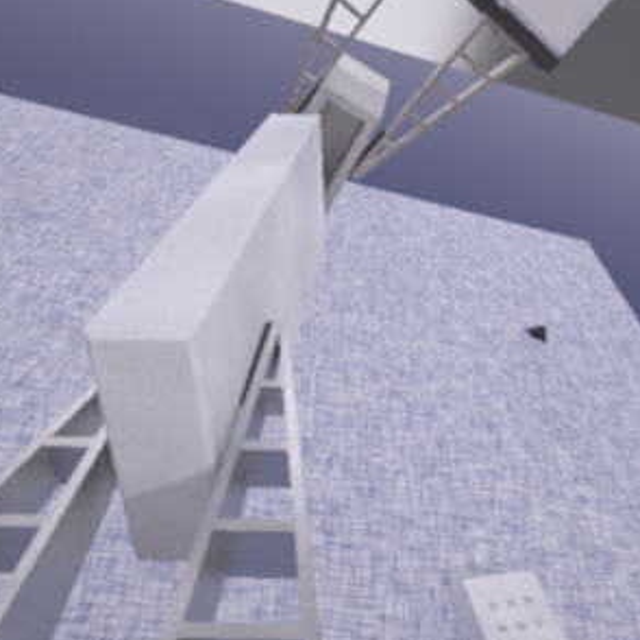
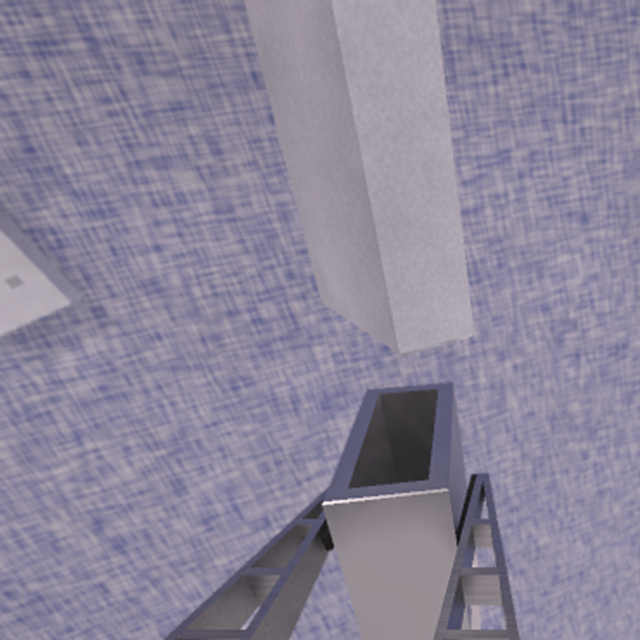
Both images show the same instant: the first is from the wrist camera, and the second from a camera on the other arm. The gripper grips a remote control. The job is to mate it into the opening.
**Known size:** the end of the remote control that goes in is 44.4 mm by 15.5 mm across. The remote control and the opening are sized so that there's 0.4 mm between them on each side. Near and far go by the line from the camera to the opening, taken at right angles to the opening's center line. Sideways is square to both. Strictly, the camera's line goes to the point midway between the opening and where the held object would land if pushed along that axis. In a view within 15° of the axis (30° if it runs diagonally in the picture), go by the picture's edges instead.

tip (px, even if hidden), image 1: (300, 180)
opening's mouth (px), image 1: (317, 162)
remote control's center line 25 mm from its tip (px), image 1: (287, 206)
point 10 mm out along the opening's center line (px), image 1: (313, 170)
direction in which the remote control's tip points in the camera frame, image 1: [-0.01, -0.42, 0.91]
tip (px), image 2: (391, 321)
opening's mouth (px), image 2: (400, 430)
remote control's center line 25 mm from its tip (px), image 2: (367, 197)
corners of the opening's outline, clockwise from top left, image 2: (379, 393), (438, 388), (428, 479), (347, 488)
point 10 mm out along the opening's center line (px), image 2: (393, 393)
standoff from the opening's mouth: 27.8 mm
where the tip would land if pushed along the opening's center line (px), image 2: (411, 431)
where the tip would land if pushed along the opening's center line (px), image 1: (312, 157)
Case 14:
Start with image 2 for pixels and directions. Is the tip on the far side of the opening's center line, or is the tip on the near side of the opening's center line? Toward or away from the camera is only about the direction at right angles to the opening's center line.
near side
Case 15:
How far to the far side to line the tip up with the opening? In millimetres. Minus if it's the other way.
1.4
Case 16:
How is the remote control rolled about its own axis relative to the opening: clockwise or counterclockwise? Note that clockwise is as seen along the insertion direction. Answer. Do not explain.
counterclockwise
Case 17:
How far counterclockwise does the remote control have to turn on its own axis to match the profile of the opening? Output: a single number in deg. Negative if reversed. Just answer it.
-29.8
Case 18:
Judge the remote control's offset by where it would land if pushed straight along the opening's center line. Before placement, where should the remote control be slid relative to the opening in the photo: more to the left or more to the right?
It should be slid more to the left.
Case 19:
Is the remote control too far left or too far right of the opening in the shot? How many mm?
Right, 2.5 mm
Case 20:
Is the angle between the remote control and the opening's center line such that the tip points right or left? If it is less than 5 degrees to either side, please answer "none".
none
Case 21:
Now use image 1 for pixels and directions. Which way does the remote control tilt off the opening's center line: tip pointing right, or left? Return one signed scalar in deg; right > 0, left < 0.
-0.6
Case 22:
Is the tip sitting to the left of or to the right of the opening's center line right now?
left
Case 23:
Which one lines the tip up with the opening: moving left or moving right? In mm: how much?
2.7 mm right
